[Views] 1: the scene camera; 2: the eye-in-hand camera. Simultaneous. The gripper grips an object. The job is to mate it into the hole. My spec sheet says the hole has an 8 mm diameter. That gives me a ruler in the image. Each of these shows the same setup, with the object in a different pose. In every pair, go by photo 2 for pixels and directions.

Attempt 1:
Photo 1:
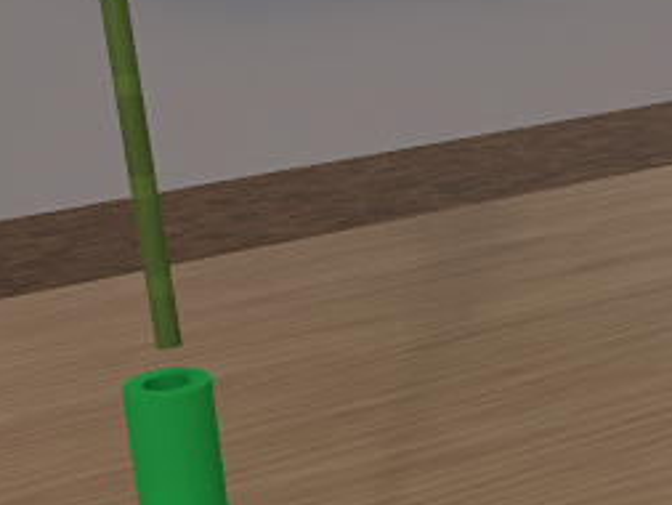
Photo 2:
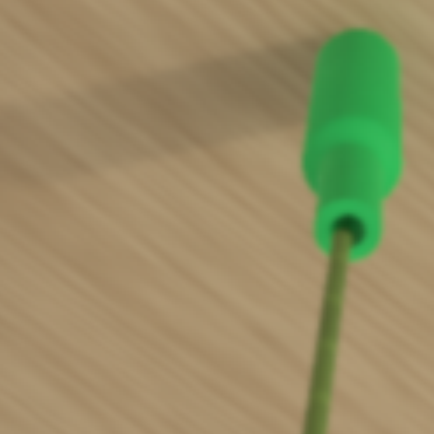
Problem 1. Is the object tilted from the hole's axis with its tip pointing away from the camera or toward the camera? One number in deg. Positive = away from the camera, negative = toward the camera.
-2.9
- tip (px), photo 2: (341, 240)
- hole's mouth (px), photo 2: (347, 231)
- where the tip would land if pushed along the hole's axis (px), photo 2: (342, 227)

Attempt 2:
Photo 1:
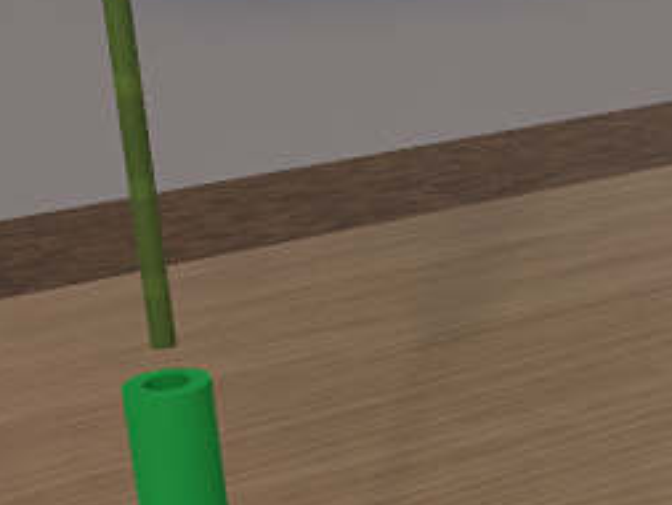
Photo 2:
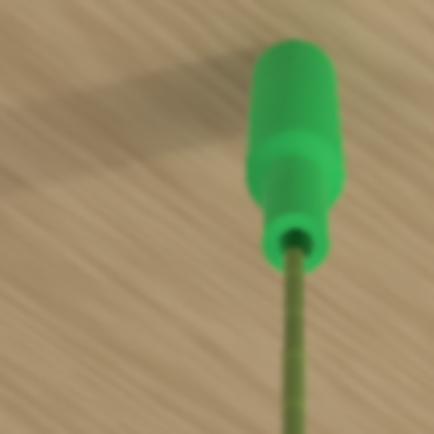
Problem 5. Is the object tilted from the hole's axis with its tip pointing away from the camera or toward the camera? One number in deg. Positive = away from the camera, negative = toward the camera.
0.0
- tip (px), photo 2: (293, 256)
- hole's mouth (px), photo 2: (295, 244)
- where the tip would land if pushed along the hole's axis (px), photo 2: (293, 243)

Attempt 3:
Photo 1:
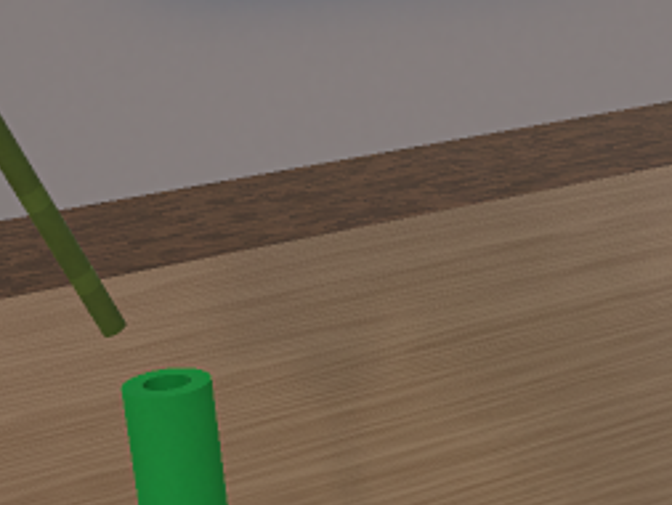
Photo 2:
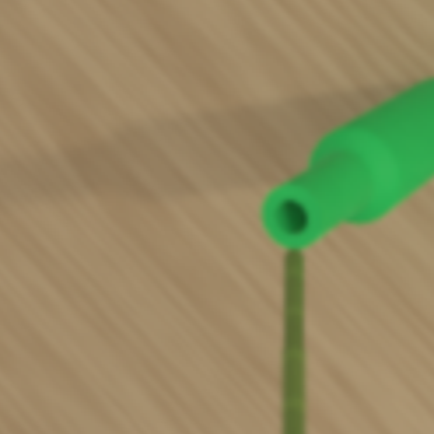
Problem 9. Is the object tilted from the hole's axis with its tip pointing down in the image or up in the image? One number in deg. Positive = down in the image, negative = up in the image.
-8.1
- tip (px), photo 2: (293, 256)
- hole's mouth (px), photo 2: (291, 217)
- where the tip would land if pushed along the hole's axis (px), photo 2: (314, 242)
